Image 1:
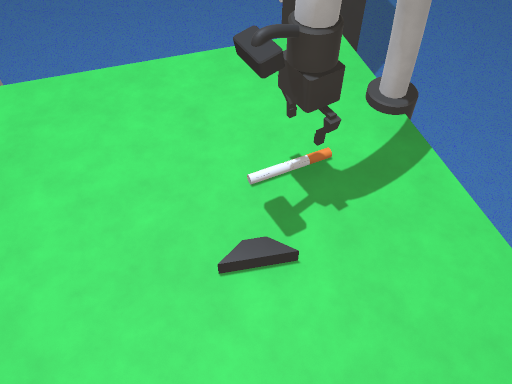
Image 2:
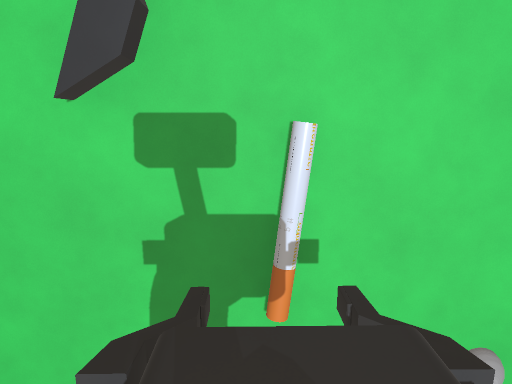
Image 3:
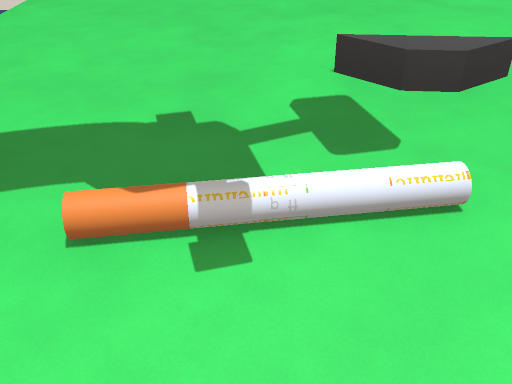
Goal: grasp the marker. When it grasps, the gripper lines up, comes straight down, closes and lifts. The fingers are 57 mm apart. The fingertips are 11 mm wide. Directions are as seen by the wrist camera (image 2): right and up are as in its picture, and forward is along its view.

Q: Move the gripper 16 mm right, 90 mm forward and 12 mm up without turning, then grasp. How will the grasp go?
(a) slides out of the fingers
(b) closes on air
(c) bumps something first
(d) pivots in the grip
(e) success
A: e

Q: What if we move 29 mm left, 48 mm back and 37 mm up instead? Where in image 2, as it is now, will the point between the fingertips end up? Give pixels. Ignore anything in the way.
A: (187, 226)

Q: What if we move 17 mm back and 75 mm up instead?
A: (275, 123)

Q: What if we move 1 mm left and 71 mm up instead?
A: (271, 138)

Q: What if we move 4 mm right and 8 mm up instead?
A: (282, 279)
